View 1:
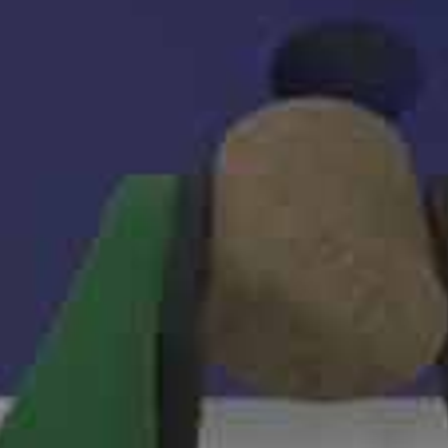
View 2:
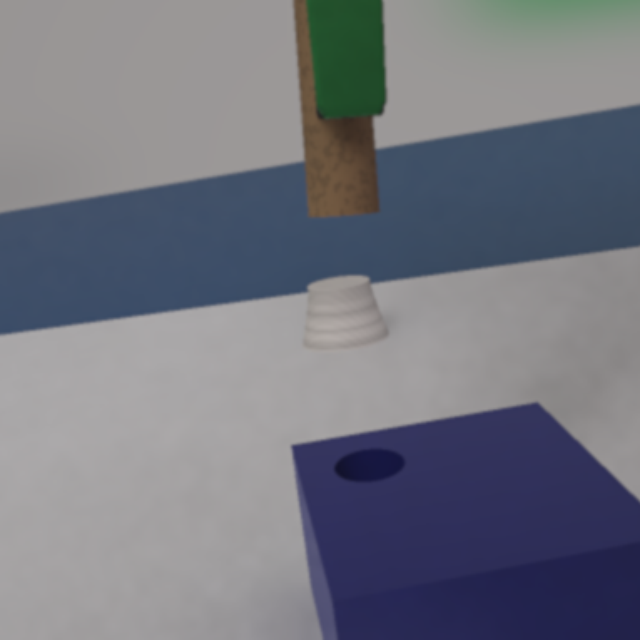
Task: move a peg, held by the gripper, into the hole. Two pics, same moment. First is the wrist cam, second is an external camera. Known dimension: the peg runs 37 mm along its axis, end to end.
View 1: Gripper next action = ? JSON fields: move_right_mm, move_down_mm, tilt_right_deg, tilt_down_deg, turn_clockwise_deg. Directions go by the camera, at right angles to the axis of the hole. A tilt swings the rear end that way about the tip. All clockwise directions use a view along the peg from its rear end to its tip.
{"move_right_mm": 0.0, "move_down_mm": -1.3, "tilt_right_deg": -6, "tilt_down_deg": -4, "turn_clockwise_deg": -2}
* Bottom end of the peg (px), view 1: (312, 167)
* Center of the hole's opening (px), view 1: (346, 76)
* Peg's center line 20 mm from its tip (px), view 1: (318, 239)
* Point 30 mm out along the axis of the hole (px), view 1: (323, 126)
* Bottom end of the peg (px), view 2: (344, 214)
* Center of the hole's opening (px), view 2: (369, 464)
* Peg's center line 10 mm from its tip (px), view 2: (339, 152)
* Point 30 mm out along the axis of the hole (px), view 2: (345, 287)
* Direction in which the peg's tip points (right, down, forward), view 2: [0.07, 1.00, 0.01]
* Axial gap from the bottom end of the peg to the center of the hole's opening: 41.9 mm
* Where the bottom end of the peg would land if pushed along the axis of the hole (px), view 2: (377, 463)
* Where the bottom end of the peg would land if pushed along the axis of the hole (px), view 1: (346, 89)
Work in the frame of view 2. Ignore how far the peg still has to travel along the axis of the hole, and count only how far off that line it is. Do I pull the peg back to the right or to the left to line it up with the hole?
left
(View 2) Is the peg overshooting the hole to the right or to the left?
right
